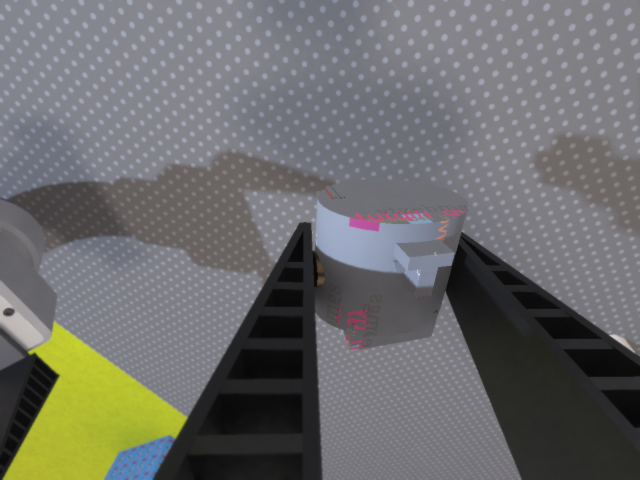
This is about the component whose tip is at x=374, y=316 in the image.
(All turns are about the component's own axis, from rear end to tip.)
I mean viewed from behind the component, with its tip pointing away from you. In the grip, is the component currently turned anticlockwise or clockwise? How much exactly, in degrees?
anticlockwise, 13 deg
